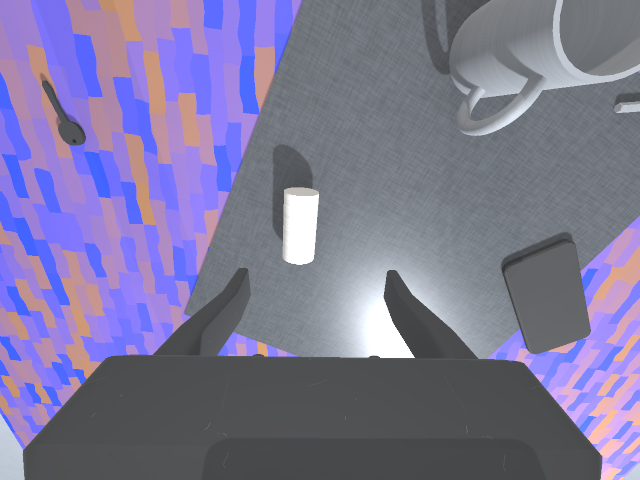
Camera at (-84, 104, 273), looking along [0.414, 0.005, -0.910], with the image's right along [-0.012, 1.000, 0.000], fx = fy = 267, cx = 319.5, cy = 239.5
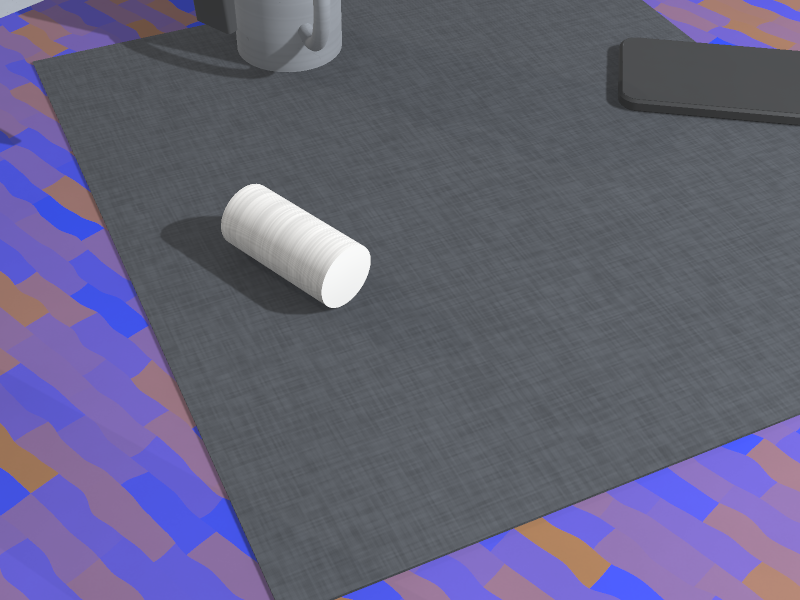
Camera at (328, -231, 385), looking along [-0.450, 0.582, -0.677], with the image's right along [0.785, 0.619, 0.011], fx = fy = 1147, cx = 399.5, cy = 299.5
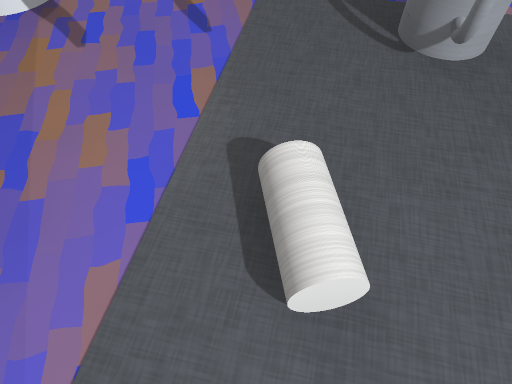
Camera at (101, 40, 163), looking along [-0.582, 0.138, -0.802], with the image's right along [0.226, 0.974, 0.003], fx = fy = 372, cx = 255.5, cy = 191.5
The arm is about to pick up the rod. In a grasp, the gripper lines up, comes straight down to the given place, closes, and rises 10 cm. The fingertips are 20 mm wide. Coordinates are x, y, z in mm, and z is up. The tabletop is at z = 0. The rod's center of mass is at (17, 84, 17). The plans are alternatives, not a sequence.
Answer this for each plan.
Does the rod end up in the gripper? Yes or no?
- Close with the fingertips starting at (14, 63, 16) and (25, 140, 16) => Yes
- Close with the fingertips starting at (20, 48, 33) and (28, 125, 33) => No
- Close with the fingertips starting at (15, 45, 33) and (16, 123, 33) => No
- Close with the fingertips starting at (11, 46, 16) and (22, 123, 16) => Yes
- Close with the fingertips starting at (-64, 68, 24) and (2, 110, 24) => No
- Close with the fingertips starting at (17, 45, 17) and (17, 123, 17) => Yes
